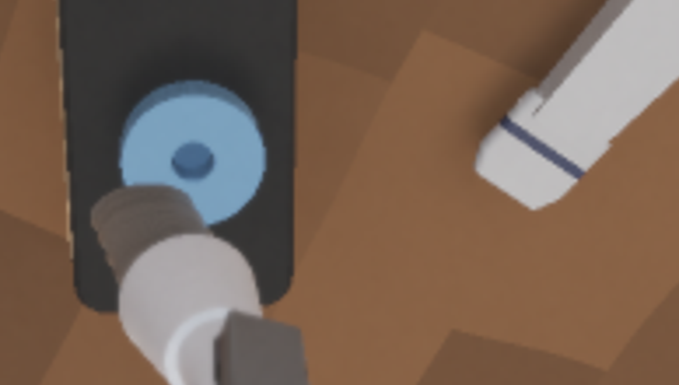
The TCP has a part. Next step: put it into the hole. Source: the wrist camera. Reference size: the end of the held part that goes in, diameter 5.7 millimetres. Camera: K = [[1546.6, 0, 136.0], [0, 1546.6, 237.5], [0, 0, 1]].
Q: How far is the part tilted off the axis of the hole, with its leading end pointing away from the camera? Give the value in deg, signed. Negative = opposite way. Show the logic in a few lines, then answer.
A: Leading end at (135, 199)
30 mm back along its center line: (183, 291)
If it were straight, that would be at (142, 311)
The difference has a component of 13.1 px towards the camera
At about 7.58 px/mm, that's 13.1 / 7.58 = 1.7 mm
Its rear end leans asin(1.7 / 30) = 3° that way, so its leading end points away from the camera
So: 3
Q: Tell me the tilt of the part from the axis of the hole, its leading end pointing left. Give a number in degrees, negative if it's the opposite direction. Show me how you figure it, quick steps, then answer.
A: Leading end at (135, 199)
30 mm back along its center line: (183, 291)
If it were straight, that would be at (142, 311)
The difference has a component of 42.7 px right
At about 8.68 px/mm, that's 42.7 / 8.68 = 4.9 mm
Its rear end leans asin(4.9 / 30) = 9° that way, so its leading end points left
So: 9
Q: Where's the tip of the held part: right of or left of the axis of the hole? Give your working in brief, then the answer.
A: Leading end at (135, 199), hole at (192, 162)
Gap along the axis ≈ 17.5 mm
Pushed straight in, it lands at (132, 146)
Its miss has a component of 58.7 px left
Scale that way ≈ 6.99 px/mm
Offset = 58.7 / 6.99 = 8.4 mm
So: left
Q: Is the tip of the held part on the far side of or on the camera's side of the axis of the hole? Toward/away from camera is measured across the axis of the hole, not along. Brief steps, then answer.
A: Leading end at (135, 199), hole at (192, 162)
Gap along the axis ≈ 17.5 mm
Pushed straight in, it lands at (132, 146)
Its miss has a component of 22.3 px towards the camera
Scale that way ≈ 6.39 px/mm
Offset = 22.3 / 6.39 = 3.5 mm
So: camera's side
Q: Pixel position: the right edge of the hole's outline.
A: (213, 160)
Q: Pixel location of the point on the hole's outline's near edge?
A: (191, 143)
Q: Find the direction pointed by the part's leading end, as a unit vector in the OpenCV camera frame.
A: [-0.18, -0.38, 0.91]
